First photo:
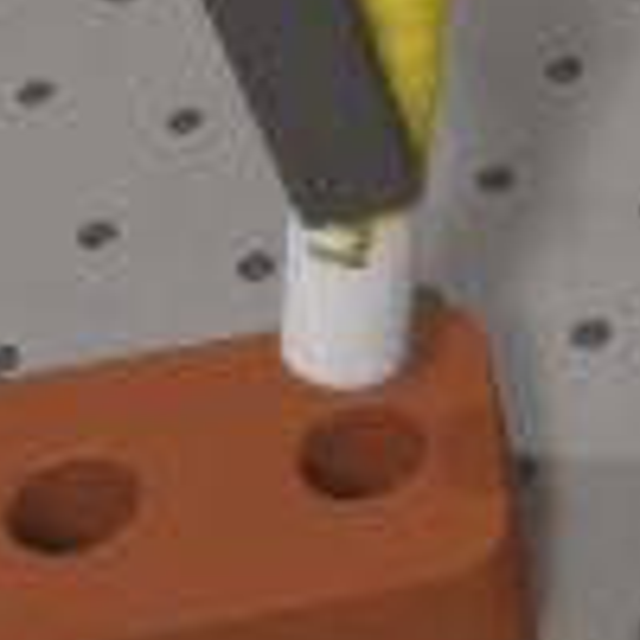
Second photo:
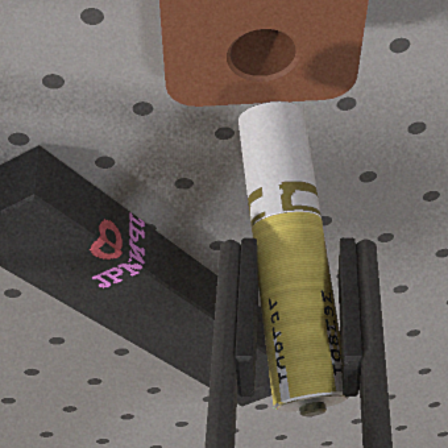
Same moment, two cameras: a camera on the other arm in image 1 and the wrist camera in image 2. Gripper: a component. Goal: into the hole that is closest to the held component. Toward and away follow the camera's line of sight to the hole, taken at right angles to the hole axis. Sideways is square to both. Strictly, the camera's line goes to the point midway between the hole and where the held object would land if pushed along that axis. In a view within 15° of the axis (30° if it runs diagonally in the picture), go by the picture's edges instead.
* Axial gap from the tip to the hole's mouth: 12 mm
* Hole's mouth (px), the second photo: (263,55)
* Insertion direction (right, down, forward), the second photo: [-0.12, -0.72, 0.68]
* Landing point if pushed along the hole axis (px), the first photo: (372,444)
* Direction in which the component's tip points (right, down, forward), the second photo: [-0.14, -0.87, 0.47]
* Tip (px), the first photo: (344,348)
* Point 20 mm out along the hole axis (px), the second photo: (275,148)
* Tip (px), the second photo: (271,115)
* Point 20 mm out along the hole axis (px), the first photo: (316,288)

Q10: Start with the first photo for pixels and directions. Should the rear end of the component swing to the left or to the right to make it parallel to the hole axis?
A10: Left

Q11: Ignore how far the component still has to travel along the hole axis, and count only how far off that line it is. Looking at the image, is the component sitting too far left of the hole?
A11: No
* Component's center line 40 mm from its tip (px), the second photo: (307,373)
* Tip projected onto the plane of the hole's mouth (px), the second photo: (263,59)

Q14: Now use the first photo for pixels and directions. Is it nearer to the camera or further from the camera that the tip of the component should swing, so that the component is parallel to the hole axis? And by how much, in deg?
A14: 0°
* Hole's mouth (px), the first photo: (362,447)
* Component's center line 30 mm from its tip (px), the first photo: (370,65)
